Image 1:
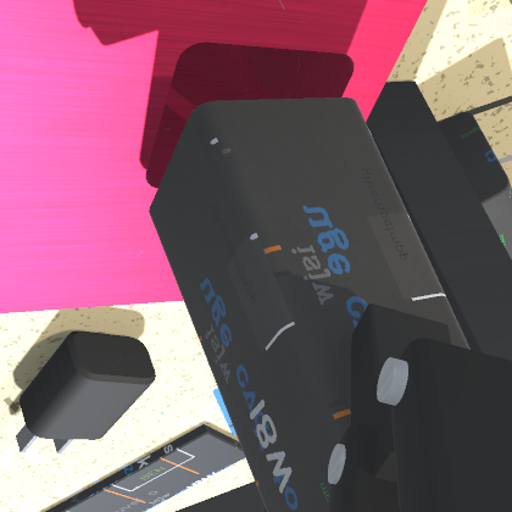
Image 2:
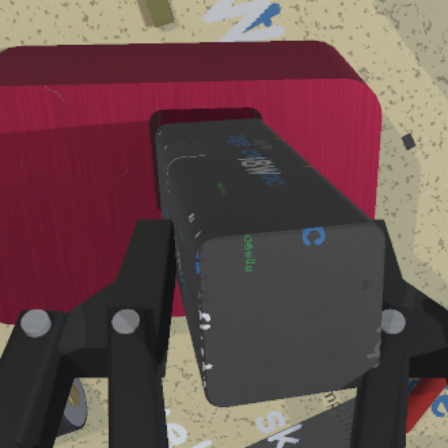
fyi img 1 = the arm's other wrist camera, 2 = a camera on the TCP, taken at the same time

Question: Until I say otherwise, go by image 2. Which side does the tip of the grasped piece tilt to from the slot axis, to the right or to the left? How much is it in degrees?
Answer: left, 8°
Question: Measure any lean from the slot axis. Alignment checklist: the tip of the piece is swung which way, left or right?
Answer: left
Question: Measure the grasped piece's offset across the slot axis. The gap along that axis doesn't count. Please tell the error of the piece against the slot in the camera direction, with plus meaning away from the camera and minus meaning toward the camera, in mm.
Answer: +1.3 mm
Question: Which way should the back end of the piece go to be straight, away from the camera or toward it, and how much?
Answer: Away from the camera, 5 degrees.
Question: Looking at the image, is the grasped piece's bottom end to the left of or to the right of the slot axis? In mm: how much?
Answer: right, 1.4 mm
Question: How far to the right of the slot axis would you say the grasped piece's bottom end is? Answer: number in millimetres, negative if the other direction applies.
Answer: 1.4
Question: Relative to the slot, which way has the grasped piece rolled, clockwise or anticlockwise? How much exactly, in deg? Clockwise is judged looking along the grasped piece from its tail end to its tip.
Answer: 0°
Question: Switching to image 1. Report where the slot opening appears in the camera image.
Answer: (248, 123)
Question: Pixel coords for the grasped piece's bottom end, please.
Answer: (250, 157)
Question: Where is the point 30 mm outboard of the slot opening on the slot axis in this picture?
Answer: (314, 275)
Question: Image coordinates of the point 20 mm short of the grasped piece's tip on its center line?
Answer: (297, 269)
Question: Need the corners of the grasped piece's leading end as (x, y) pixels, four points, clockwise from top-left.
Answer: (196, 101), (359, 96), (291, 201), (146, 215)
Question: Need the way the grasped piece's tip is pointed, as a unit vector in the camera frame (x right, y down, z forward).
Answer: [-0.38, -0.90, 0.20]
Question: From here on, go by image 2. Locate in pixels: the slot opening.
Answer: (208, 162)
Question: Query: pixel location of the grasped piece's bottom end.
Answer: (213, 175)
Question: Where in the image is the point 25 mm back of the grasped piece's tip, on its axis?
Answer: (230, 205)
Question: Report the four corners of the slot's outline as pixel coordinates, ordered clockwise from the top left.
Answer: (147, 110), (262, 107), (263, 210), (157, 215)
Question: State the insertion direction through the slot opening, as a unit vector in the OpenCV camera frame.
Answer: [-0.09, -0.46, 0.88]
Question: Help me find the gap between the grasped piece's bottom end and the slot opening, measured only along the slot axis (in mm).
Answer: 5.8 mm
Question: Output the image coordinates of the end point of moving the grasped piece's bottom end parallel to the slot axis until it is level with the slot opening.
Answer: (213, 167)
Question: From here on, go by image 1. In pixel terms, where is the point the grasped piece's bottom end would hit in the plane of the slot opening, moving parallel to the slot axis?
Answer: (238, 130)
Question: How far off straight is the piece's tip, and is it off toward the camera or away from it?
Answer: 10°, toward the camera
